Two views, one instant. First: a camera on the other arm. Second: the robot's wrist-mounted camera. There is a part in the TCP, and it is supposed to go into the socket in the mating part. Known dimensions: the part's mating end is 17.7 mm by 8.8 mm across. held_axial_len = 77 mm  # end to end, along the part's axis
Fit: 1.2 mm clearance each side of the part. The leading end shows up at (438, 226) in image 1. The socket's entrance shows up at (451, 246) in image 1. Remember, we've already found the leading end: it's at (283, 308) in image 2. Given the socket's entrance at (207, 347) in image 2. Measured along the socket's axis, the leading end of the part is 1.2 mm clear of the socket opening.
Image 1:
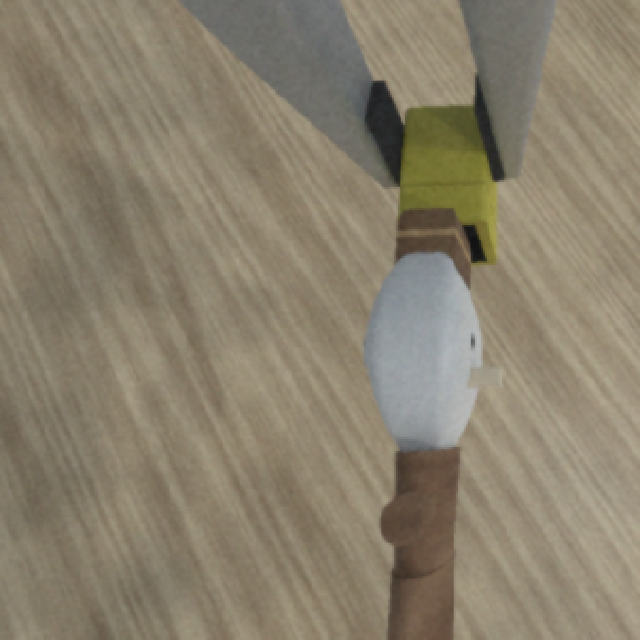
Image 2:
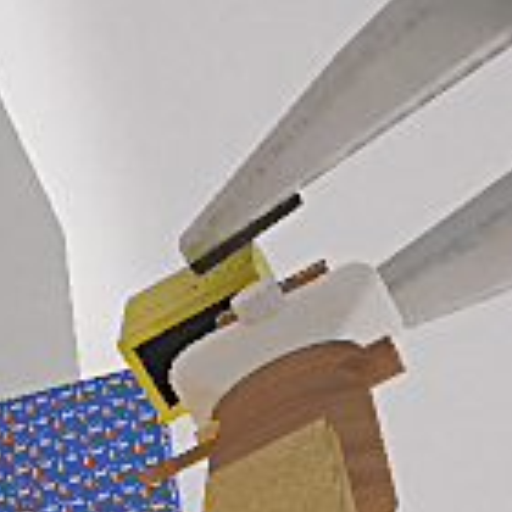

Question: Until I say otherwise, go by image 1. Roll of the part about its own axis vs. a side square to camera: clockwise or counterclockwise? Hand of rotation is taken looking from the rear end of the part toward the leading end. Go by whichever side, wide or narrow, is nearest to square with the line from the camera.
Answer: counterclockwise
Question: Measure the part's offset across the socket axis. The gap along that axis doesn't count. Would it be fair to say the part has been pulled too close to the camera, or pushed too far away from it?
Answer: pulled
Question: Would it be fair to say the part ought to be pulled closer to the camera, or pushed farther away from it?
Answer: pushed
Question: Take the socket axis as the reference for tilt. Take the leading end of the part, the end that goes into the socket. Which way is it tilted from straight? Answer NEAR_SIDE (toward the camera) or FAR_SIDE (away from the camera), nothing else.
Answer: NEAR_SIDE
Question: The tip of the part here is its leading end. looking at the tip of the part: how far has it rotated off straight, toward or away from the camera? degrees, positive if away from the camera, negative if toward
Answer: -2°
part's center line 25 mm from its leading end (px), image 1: (432, 386)
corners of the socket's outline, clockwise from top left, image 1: (409, 227), (475, 224), (487, 262), (432, 264)
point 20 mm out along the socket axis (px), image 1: (448, 356)
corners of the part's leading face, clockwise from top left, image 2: (225, 310), (318, 261), (341, 306), (250, 353)
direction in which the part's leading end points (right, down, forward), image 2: [0.03, -0.45, 0.89]
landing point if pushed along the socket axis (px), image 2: (283, 306)
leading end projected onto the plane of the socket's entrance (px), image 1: (438, 219)
